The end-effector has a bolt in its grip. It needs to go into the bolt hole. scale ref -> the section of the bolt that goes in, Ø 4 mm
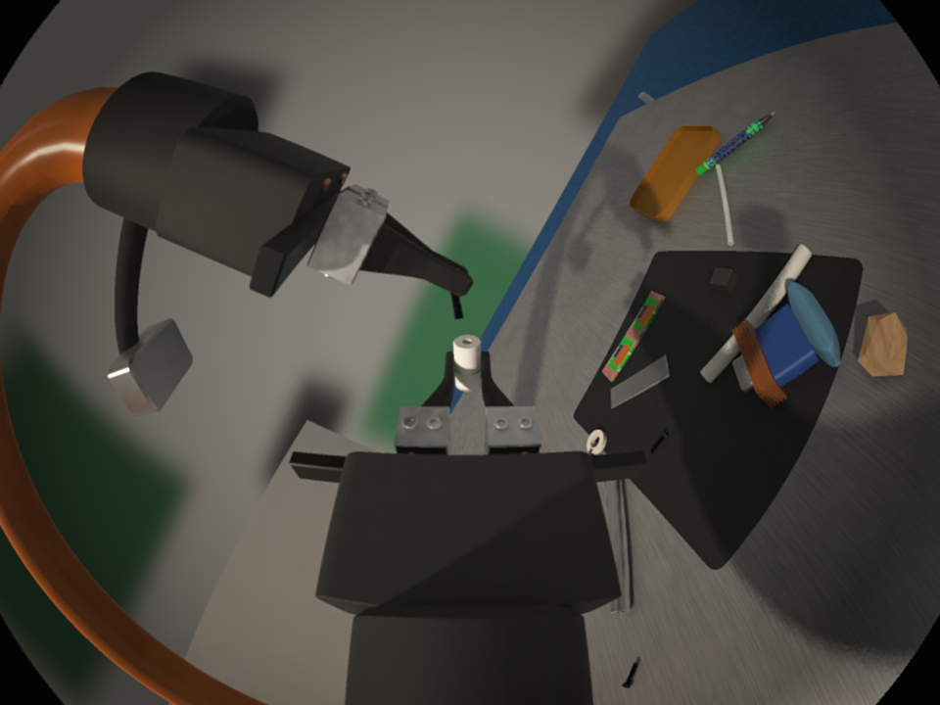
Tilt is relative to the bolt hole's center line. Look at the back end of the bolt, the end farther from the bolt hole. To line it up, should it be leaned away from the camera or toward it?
Toward it
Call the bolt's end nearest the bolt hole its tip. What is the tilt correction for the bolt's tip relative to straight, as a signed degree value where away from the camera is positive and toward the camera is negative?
+18.4°
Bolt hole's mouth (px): (467, 341)
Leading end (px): (459, 318)
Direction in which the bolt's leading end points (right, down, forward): [0.18, 0.95, 0.26]
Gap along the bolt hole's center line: 11.6 mm
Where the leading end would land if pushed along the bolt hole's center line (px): (460, 342)
